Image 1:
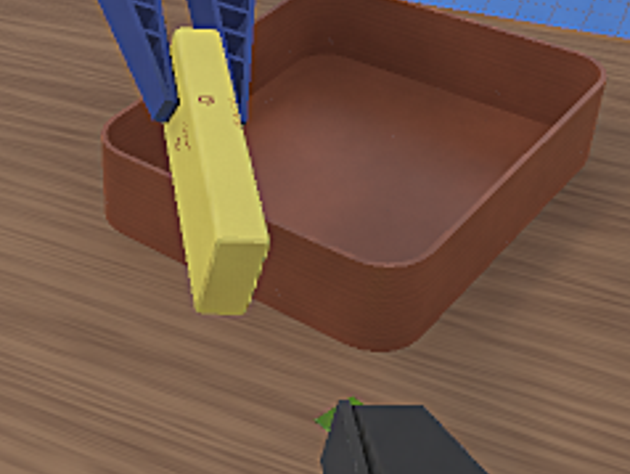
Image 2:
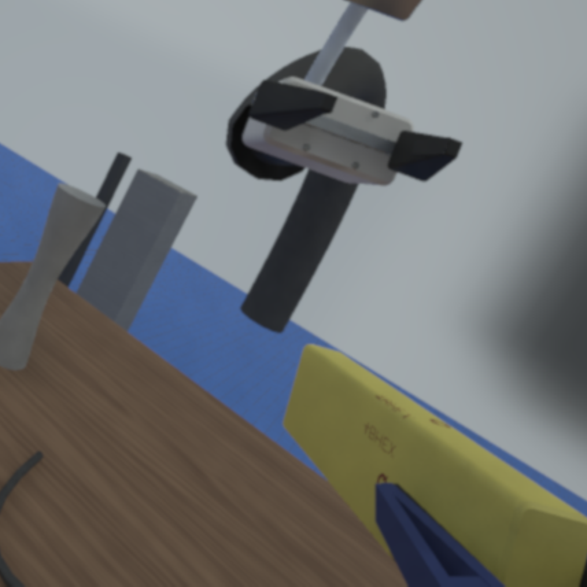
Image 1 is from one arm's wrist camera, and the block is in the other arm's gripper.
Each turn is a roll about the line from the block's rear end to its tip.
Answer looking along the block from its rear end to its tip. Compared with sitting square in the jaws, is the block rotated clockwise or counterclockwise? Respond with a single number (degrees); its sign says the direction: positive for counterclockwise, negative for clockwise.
-16

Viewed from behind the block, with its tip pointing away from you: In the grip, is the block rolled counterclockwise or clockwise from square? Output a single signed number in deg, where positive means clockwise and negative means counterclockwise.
+16

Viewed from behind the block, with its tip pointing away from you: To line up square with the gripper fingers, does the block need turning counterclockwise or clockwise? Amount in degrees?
16 degrees counterclockwise
